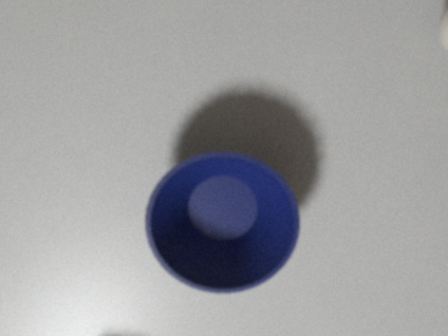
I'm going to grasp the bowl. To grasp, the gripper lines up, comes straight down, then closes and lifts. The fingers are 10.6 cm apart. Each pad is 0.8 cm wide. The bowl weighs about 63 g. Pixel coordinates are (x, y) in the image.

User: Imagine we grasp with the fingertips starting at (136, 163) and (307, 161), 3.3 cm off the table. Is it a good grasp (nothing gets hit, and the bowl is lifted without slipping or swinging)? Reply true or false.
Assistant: false
